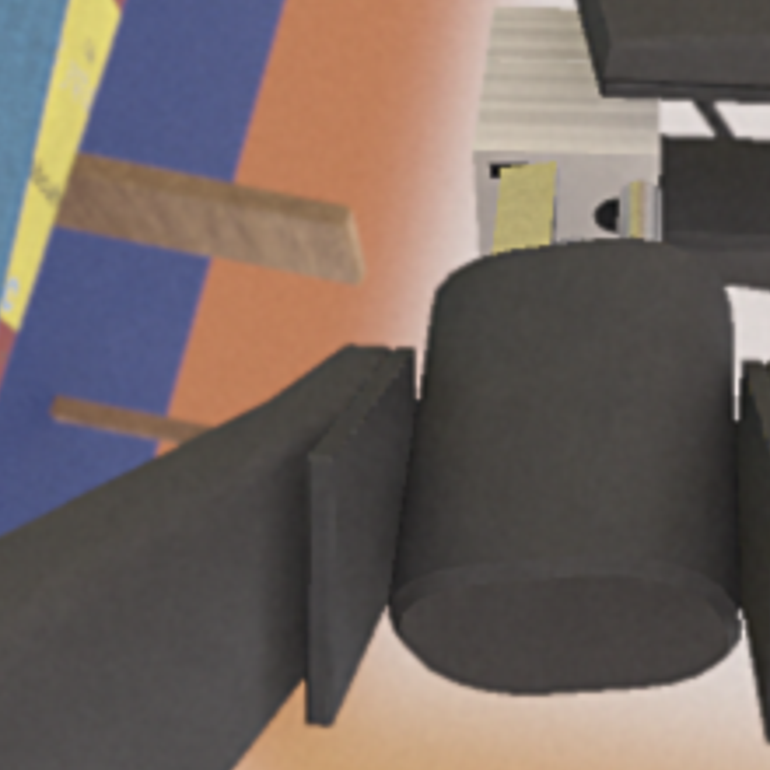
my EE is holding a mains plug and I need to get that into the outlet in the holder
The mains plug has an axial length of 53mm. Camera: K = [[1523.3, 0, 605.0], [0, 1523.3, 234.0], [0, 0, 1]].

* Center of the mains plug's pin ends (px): [589, 198]
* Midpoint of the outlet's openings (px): [566, 214]
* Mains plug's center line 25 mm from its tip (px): [579, 380]
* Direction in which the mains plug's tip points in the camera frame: [0.04, -0.75, 0.66]
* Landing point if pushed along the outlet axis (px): [590, 187]
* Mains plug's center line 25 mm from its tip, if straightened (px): [580, 362]
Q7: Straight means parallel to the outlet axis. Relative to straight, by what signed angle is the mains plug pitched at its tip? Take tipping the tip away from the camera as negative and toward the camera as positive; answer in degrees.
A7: +7°
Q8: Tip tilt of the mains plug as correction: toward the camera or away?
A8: As correction, the tip should be tilted 7° away from the camera.
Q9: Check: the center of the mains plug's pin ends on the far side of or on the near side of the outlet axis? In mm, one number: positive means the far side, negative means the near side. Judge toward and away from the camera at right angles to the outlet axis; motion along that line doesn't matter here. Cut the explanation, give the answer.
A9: -4
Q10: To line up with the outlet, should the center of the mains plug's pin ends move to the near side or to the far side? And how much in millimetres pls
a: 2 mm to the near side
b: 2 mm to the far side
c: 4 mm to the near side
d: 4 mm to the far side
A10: d
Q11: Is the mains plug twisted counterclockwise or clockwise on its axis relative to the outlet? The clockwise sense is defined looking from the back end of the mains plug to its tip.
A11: Counterclockwise
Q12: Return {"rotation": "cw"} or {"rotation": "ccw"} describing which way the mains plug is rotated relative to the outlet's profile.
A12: {"rotation": "ccw"}
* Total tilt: 7°
